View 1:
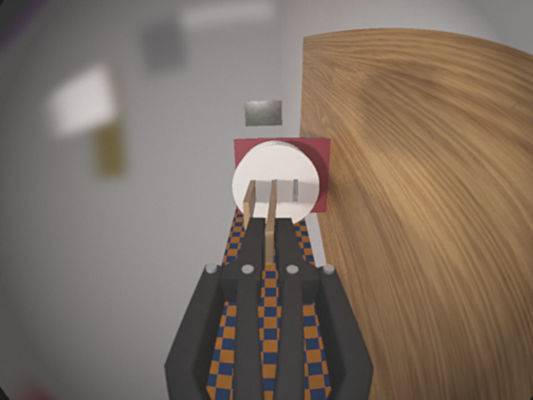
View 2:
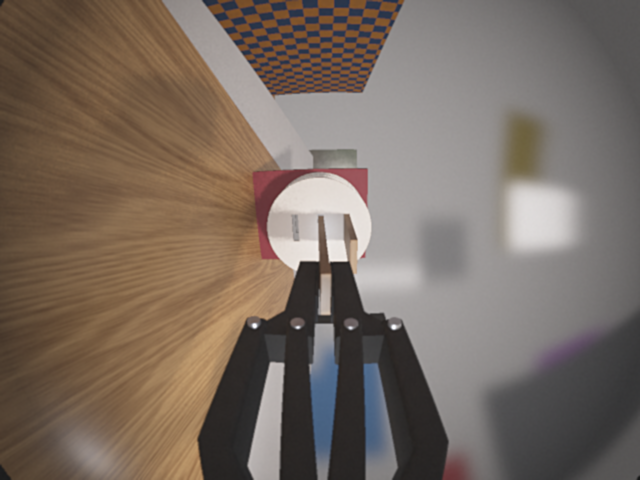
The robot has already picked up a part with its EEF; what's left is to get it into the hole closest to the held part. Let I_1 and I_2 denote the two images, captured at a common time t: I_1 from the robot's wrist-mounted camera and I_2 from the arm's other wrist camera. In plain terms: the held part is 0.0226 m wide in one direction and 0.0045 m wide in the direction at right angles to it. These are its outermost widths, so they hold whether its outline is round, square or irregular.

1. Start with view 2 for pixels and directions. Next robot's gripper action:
Swing the part's rear end 2.5° left, pivoting on its tip. Then guide it straight in.
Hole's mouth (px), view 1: (274, 190)
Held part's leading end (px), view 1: (274, 191)
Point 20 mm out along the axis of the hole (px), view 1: (274, 198)
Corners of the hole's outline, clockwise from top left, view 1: (271, 179), (276, 179), (276, 202), (271, 202)
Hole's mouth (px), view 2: (321, 227)
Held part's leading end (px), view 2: (320, 229)
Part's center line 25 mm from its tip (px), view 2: (321, 241)
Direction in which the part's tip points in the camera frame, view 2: [-0.04, -0.35, 0.94]
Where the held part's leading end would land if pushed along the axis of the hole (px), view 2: (320, 228)
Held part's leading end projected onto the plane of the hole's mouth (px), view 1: (274, 190)
